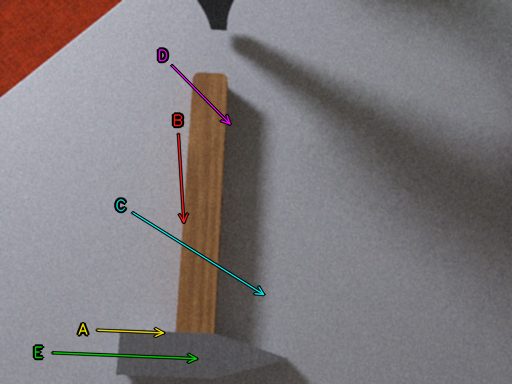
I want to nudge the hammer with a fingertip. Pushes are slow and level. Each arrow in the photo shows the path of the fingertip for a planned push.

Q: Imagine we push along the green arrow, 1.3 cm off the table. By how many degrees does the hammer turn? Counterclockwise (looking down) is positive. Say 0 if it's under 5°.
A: 13

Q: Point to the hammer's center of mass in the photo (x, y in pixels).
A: (190, 338)
